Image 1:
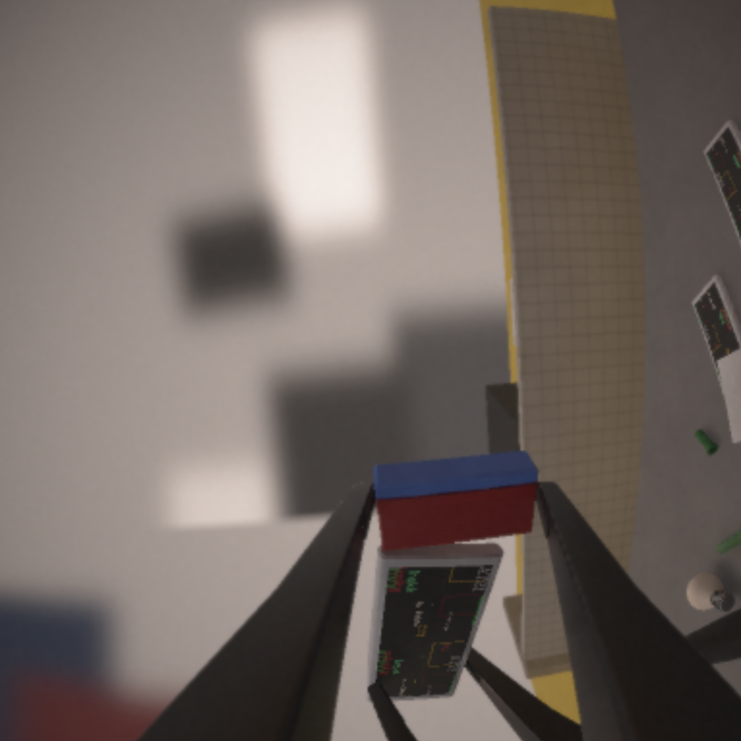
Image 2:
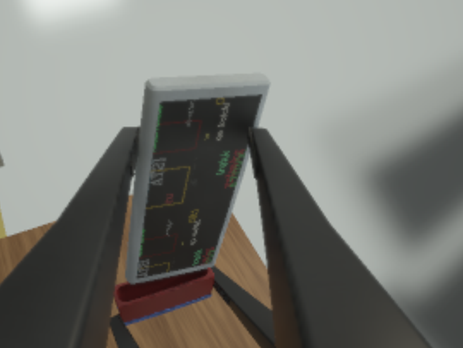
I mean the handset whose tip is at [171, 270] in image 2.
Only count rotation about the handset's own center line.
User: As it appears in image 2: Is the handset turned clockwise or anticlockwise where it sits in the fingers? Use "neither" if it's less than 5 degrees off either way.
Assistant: anticlockwise
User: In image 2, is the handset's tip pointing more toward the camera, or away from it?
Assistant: away
